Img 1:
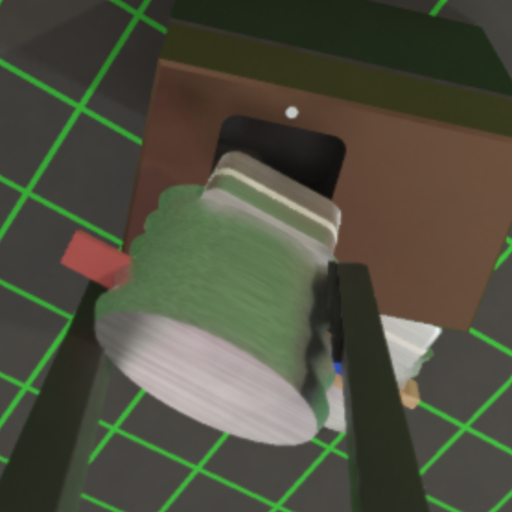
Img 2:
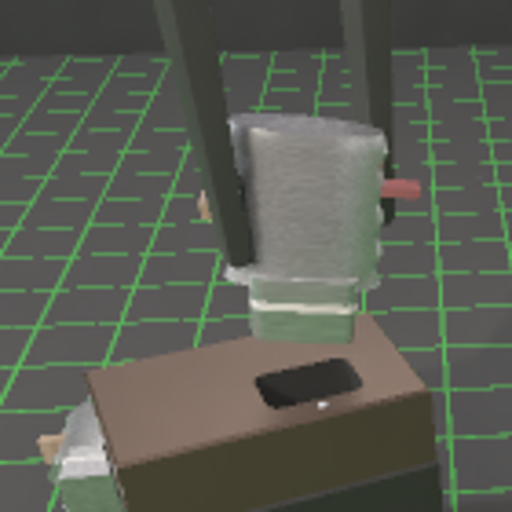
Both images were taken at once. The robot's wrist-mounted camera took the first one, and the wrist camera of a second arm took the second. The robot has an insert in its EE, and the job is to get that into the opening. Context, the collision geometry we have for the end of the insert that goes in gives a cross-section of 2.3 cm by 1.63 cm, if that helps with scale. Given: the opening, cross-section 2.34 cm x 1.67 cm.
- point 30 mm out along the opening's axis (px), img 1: (275, 254)
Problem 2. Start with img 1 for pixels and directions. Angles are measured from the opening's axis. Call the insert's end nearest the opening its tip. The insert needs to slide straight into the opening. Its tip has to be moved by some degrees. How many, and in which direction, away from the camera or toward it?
2 degrees, toward the camera.
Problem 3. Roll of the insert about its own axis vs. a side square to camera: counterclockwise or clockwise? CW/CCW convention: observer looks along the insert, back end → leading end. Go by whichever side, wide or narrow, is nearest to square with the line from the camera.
clockwise
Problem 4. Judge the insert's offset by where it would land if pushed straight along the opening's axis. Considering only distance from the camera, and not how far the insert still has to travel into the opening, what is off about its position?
It is too far from the camera
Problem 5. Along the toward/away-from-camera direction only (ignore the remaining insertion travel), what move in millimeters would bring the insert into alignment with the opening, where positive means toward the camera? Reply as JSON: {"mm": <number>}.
{"mm": 2.3}
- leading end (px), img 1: (267, 211)
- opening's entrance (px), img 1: (277, 165)
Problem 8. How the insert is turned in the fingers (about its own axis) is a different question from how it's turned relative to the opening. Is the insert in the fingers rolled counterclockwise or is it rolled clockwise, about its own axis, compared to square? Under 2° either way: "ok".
clockwise
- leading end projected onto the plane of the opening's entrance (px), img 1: (268, 175)
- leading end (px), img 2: (302, 328)
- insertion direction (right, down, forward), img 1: [-0.01, -0.43, 0.90]
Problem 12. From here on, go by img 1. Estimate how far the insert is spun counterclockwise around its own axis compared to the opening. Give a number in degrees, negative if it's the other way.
-14
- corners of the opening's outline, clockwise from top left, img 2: (250, 377), (345, 355), (367, 388), (269, 411)
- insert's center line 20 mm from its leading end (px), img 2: (304, 245)
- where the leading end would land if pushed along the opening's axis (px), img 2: (310, 376)
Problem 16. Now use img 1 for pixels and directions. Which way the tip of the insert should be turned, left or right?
It should be turned to the left.
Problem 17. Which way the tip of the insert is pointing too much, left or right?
It points too much to the right.
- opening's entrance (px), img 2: (308, 382)
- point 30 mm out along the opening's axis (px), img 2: (290, 264)
